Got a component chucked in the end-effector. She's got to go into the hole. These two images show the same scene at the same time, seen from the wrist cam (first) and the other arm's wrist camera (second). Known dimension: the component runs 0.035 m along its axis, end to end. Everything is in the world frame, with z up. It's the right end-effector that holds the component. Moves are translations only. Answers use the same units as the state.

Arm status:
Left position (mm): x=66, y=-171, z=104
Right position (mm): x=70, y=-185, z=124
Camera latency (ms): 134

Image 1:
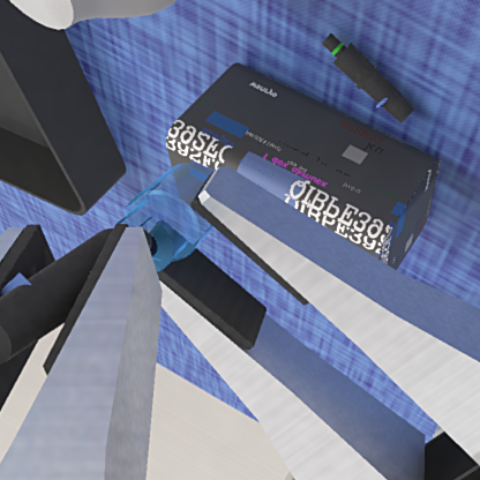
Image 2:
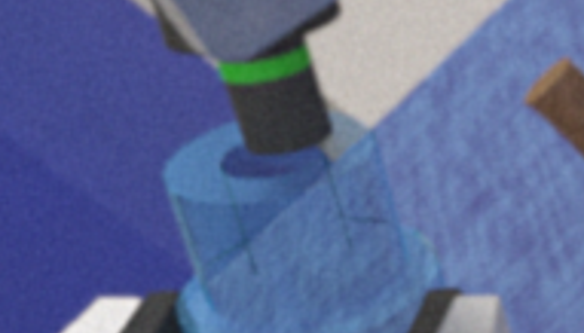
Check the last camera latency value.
134 ms
